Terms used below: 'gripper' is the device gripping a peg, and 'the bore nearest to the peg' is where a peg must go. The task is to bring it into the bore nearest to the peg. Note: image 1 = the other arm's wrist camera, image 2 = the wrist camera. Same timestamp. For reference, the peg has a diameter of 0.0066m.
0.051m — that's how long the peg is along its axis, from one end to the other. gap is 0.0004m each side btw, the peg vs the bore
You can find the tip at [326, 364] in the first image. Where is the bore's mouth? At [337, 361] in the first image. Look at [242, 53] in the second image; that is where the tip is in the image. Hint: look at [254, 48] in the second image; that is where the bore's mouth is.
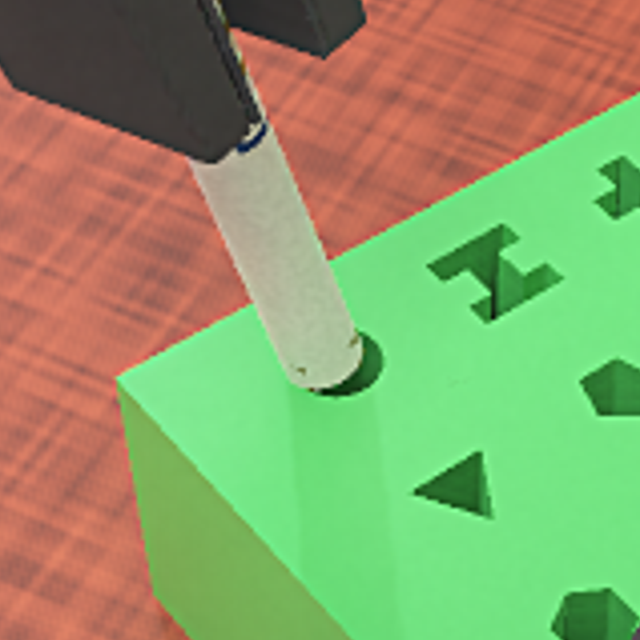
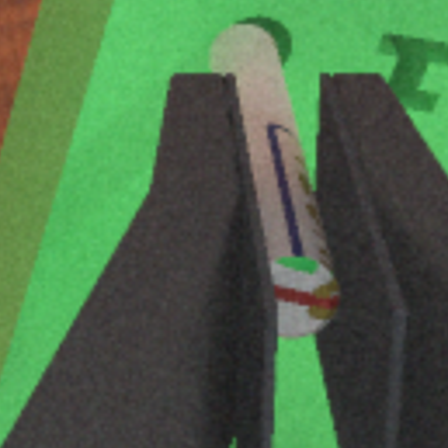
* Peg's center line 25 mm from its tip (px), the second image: [263, 156]
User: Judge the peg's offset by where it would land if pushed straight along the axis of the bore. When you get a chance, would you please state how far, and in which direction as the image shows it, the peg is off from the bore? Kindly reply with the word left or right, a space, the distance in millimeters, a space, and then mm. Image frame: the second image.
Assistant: left 1.2 mm
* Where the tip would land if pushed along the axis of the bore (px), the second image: [241, 48]
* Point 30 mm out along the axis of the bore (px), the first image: [321, 93]
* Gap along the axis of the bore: 0.8 mm
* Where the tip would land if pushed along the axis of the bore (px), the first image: [326, 371]
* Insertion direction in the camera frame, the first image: [-0.06, 0.64, 0.76]
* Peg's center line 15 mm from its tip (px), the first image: [269, 234]
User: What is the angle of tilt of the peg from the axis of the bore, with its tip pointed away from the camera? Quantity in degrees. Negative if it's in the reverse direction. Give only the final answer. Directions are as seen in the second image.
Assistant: 15
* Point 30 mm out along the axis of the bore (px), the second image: [317, 244]
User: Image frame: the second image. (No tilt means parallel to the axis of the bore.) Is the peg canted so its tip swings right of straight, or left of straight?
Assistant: Right
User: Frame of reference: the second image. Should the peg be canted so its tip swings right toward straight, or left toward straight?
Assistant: Left
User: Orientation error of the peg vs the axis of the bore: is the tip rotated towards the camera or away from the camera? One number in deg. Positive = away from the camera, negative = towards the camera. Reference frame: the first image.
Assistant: -5
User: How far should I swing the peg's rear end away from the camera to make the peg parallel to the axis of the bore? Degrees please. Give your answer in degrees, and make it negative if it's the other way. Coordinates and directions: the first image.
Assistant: -5
